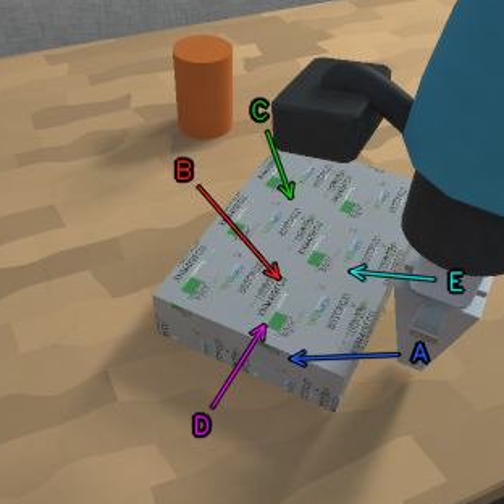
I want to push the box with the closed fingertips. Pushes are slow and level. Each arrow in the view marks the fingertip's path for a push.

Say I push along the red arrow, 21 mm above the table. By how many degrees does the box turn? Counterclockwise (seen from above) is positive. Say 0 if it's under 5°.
17
